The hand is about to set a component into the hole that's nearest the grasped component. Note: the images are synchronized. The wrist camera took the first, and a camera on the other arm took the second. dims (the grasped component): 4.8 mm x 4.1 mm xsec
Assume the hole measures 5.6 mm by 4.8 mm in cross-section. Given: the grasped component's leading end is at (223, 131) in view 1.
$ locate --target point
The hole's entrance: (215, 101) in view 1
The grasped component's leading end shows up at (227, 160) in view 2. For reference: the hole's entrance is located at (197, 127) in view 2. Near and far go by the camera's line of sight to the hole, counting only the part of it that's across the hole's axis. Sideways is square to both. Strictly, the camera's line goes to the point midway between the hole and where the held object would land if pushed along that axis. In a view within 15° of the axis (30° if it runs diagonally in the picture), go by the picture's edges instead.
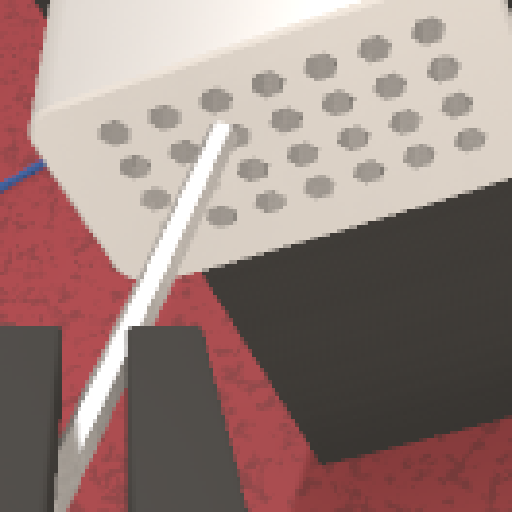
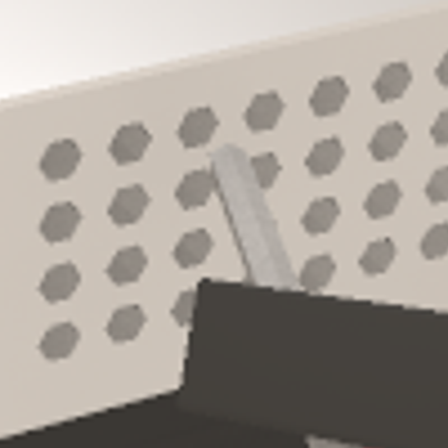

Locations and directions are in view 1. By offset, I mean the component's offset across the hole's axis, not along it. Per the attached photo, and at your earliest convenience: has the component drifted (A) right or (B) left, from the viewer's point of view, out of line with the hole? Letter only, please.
A

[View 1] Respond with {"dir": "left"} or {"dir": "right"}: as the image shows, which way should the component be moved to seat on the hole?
{"dir": "left"}

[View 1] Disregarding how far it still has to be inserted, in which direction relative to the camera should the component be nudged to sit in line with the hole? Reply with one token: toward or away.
toward

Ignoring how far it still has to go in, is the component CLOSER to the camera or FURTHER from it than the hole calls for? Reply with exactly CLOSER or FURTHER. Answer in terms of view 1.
FURTHER

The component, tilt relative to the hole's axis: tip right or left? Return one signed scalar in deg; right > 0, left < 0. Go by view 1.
+19

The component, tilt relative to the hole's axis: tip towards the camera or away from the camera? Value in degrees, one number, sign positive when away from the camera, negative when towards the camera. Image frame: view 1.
-6

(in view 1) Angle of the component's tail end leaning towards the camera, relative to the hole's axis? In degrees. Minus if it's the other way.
-6
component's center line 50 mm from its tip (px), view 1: (98, 401)
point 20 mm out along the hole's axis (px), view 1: (216, 191)
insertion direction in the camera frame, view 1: [0.06, -0.59, 0.81]
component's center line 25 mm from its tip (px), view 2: (269, 270)
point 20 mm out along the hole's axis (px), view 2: (288, 208)
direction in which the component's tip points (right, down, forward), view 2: [-0.14, -0.56, 0.82]
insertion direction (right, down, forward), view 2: [-0.47, -0.53, 0.71]
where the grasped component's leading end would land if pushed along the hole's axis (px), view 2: (202, 138)
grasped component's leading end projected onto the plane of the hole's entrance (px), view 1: (223, 106)

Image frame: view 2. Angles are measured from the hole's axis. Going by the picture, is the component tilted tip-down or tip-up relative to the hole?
tip-up

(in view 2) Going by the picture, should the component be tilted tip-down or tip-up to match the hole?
tip-down
